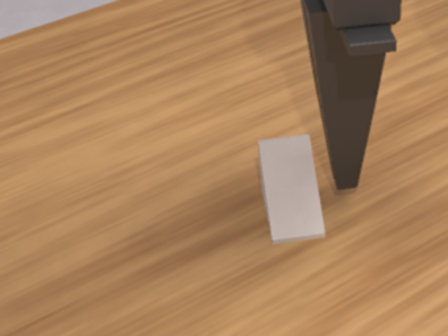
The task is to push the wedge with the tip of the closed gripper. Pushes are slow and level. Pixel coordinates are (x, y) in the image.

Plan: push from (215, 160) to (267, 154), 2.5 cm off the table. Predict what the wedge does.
It slides, and turns clockwise by about 20° (seen from above).
